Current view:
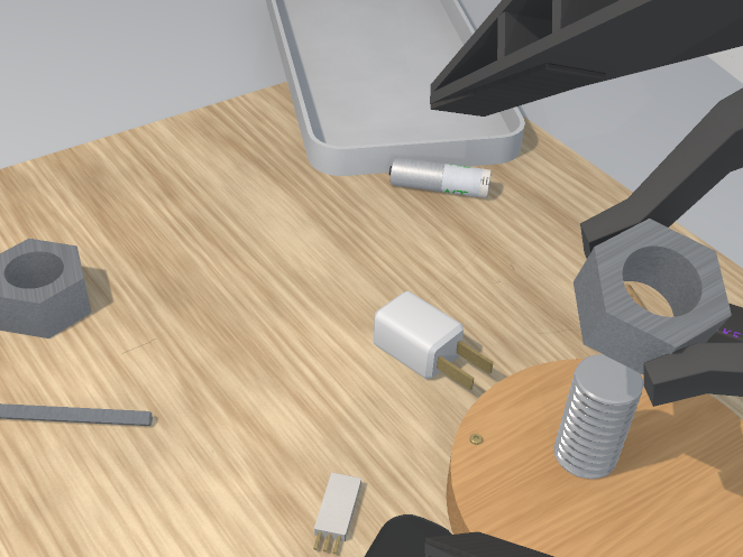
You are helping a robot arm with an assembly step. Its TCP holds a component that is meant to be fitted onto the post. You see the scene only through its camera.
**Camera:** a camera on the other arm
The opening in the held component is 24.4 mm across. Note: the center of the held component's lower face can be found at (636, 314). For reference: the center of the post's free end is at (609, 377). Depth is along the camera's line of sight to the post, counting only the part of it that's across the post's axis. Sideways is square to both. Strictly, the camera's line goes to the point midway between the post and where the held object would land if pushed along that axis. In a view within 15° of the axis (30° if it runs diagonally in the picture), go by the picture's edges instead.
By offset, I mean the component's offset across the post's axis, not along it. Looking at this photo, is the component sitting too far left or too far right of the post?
It's sitting too far right.

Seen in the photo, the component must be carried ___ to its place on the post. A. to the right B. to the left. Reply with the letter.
B

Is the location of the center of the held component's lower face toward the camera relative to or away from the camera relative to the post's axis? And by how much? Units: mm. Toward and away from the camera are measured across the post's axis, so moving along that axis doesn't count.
3.2 mm toward

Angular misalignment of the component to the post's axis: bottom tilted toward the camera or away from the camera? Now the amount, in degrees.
14.7° away

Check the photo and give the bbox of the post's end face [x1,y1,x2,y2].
[577, 354, 641, 400]

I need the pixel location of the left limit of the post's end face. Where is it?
(578, 367)

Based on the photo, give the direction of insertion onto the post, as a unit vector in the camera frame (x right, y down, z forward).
[-0.05, 0.70, 0.71]

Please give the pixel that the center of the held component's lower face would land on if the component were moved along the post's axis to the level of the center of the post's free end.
(614, 385)

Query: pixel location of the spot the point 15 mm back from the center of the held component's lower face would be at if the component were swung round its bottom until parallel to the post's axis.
(648, 278)

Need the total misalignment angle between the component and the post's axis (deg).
18.5
